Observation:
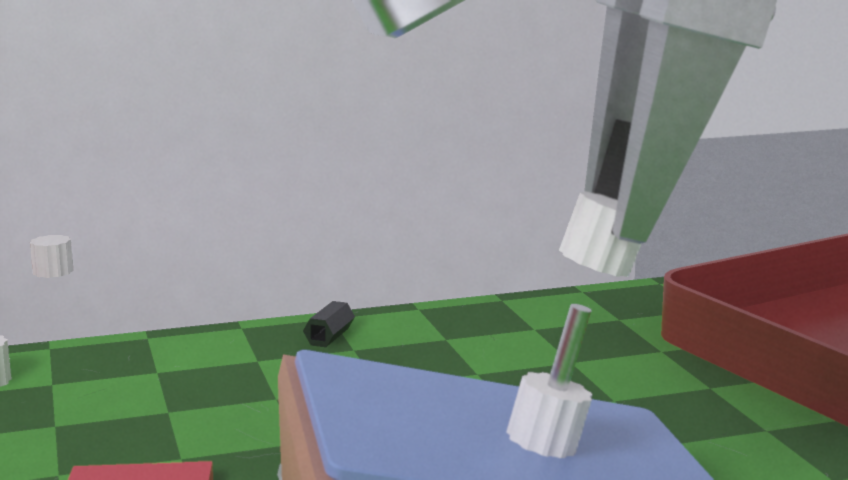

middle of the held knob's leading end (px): x=594, y=262
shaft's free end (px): x=581, y=307
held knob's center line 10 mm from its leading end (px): x=607, y=226
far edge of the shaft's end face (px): x=581, y=305
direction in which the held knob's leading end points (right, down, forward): [-0.31, 0.93, 0.21]
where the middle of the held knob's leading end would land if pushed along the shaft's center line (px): x=580, y=307

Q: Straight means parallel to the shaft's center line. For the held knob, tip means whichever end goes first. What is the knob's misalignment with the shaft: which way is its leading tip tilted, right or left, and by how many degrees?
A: Left, 4 degrees

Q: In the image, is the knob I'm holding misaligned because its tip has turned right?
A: No

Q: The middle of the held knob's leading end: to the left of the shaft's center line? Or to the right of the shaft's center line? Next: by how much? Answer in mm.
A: 0.1 mm left

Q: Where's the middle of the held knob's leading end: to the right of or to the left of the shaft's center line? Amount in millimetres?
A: 0.1 mm left

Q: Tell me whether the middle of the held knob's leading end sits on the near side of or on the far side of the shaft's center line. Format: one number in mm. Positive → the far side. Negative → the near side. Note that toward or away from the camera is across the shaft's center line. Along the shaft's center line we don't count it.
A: 0.0
